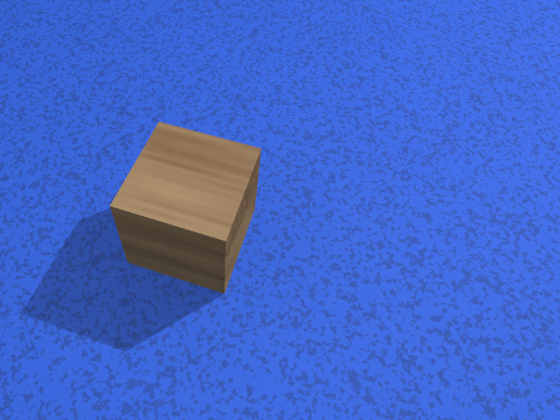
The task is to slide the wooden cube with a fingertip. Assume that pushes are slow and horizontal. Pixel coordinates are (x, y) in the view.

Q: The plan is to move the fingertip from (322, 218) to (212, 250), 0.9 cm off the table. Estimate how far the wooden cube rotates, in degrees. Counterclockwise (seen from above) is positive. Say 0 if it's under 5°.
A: -22

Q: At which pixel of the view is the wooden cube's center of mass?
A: (191, 207)

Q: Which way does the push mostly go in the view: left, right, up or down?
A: left
